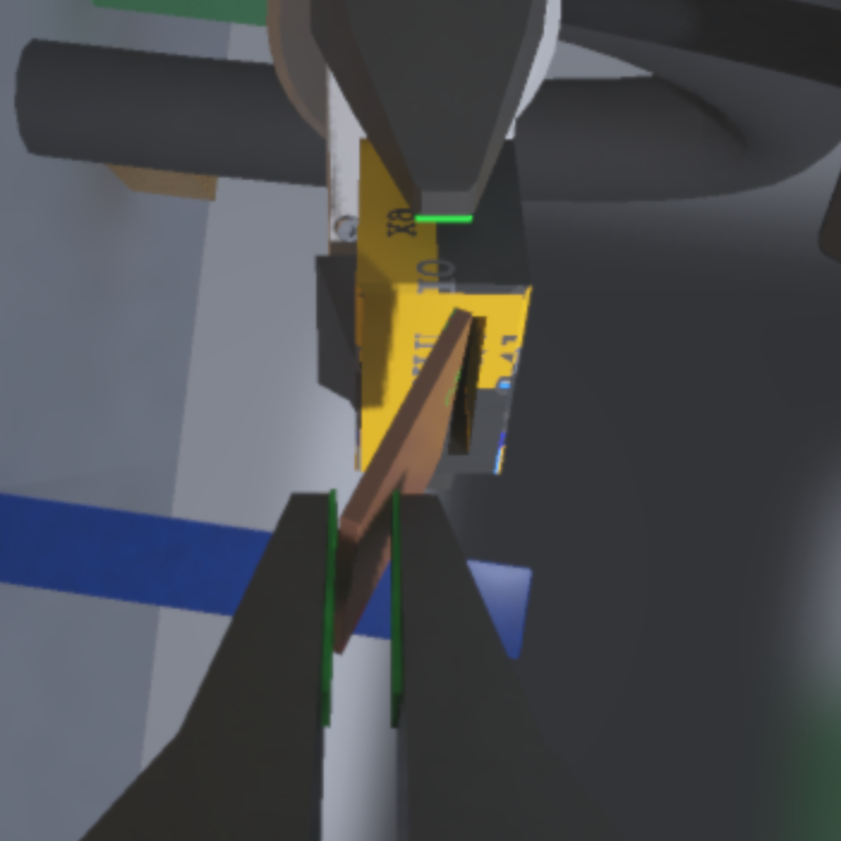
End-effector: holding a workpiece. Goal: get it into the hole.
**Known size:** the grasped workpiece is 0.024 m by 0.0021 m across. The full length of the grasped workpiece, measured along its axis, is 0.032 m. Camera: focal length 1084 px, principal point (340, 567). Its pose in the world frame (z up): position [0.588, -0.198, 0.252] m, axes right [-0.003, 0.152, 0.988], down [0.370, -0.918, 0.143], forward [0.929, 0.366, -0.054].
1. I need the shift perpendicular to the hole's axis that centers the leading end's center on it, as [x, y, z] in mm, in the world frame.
[10.2, -2.1, 3.9]
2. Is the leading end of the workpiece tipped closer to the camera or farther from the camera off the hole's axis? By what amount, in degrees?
3° farther
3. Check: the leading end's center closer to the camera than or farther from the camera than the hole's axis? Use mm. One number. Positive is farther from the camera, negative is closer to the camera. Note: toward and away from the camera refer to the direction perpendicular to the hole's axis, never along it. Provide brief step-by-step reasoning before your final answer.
Leading end at (447, 386), hole at (465, 390)
Gap along the axis ≈ 10.2 mm
Pushed straight in, it lands at (444, 327)
Its miss has a component of 63.8 px closer to the camera
Scale that way ≈ 5.87 px/mm
Offset = 63.8 / 5.87 = 10.9 mm
Answer: -10.9
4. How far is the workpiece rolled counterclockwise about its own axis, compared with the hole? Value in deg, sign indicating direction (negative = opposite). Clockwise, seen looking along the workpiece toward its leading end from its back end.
-5
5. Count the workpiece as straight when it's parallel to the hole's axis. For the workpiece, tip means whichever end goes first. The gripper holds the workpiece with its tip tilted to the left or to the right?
The tip is tilted to the right.
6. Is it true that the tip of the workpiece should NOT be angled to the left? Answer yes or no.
no
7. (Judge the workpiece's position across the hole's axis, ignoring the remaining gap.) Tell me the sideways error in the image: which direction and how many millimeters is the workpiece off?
Left, 2.2 mm
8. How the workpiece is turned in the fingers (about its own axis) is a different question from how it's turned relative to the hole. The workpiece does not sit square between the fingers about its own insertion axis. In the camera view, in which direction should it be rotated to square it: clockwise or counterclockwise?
Counterclockwise
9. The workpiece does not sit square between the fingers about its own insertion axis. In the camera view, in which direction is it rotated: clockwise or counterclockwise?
Clockwise
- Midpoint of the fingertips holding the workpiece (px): (364, 509)
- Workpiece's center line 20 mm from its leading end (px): (384, 508)
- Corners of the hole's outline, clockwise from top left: (462, 315), (487, 316), (469, 454), (447, 454)
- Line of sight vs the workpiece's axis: 46°
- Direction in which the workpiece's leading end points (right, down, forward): [0.39, -0.74, 0.54]
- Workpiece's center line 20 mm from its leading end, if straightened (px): (453, 520)
